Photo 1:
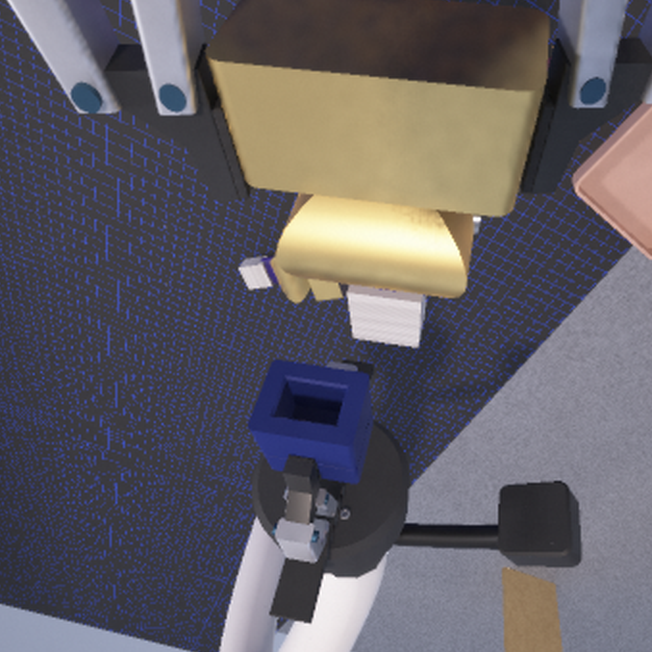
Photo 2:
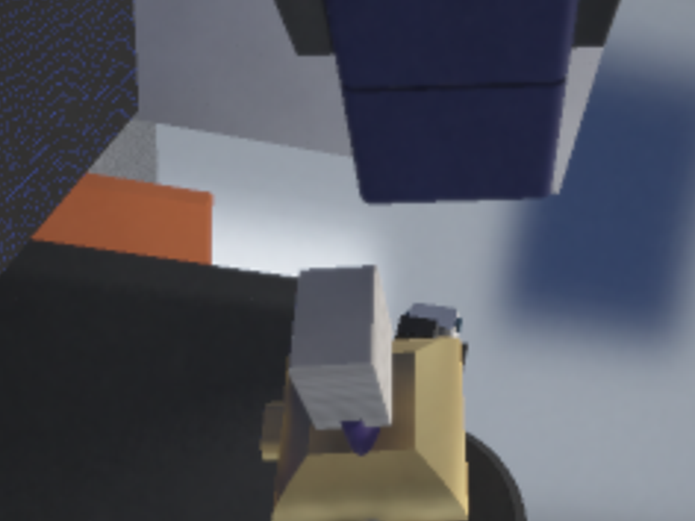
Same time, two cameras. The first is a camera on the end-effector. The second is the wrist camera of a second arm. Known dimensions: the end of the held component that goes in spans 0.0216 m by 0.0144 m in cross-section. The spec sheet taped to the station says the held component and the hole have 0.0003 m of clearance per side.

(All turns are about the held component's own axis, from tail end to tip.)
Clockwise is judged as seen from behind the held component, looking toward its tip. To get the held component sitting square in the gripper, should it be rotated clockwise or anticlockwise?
Anticlockwise
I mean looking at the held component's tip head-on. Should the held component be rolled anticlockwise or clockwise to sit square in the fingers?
Clockwise
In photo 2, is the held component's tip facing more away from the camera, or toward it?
Toward
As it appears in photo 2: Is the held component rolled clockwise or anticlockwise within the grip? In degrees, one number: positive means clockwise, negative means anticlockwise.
-12
